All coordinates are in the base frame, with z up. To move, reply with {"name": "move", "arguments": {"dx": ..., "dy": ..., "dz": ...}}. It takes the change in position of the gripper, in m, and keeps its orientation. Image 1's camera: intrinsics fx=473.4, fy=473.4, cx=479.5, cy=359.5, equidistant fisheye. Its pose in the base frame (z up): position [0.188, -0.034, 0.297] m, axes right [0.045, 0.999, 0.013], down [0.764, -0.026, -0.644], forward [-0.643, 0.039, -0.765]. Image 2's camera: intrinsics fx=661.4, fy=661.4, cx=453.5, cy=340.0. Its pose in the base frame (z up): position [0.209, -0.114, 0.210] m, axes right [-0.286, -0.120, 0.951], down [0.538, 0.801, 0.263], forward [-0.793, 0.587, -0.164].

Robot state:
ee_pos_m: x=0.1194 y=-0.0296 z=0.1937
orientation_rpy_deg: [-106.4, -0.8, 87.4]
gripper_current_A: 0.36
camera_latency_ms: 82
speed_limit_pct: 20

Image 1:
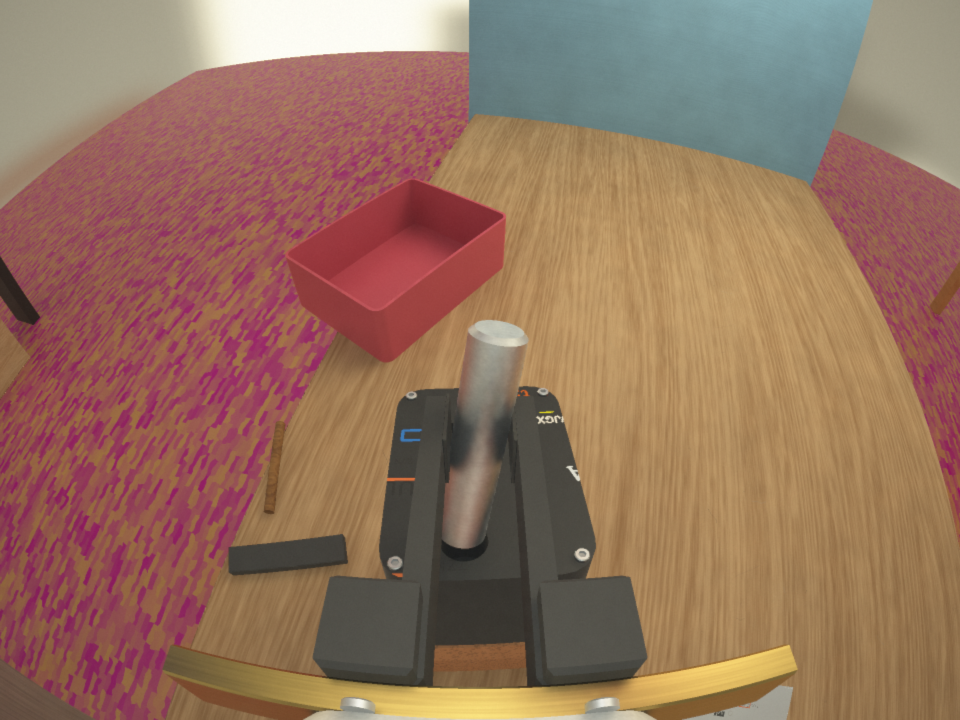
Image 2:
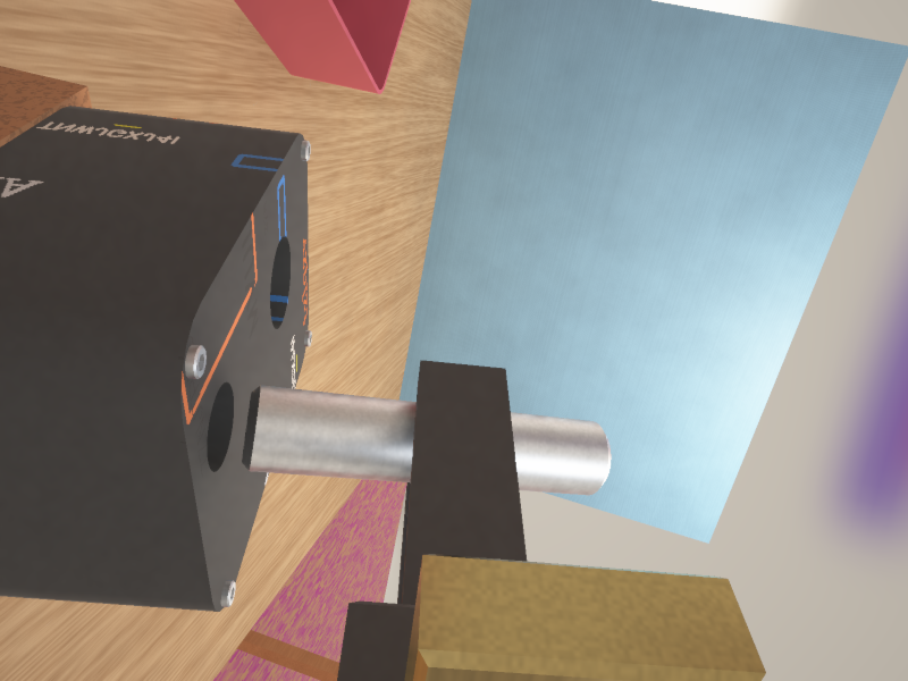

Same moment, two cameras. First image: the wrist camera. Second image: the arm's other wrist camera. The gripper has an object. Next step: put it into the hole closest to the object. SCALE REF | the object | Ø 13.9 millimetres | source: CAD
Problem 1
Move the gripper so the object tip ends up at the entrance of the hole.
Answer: {"name": "move", "arguments": {"dx": 0.0009, "dy": 0.0007, "dz": -0.0041}}
